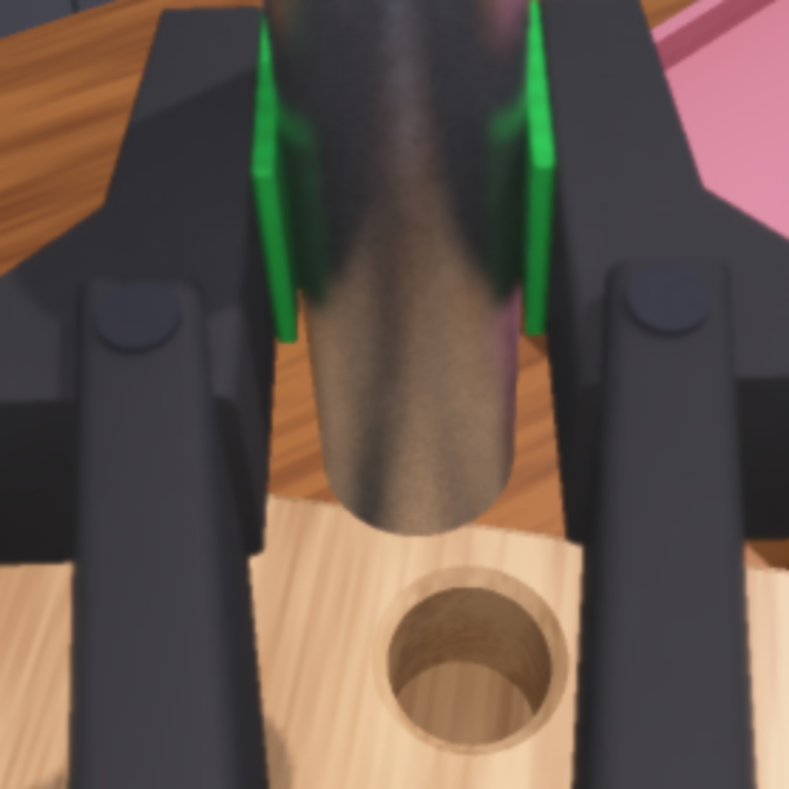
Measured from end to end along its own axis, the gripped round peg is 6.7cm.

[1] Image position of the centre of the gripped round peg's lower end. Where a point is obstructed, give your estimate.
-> (418, 449)
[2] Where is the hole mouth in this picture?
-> (470, 656)
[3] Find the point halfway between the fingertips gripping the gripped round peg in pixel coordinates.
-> (404, 95)
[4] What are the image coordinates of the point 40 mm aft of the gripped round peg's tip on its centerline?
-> (402, 118)
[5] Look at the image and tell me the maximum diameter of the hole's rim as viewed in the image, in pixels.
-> 167 px
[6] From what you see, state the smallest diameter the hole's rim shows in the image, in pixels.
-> 158 px
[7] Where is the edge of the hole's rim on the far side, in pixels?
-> (474, 580)
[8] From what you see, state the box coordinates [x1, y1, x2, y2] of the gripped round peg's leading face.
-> [322, 369, 514, 536]
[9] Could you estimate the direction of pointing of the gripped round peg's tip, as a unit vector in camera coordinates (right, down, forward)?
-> [0.02, 0.69, 0.73]
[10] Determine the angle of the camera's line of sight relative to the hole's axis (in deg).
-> 24.9°
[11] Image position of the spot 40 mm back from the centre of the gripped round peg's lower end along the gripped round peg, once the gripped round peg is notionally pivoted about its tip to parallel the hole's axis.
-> (433, 117)
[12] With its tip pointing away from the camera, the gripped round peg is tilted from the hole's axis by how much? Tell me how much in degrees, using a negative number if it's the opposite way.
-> 0.4
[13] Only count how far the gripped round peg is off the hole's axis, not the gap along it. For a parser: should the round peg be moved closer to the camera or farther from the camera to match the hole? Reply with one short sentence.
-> It should be moved closer to the camera.
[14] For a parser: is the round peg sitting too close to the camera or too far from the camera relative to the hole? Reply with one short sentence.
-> It is too far from the camera.
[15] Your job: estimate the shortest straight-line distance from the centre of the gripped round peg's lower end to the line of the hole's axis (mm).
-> 6.1 mm
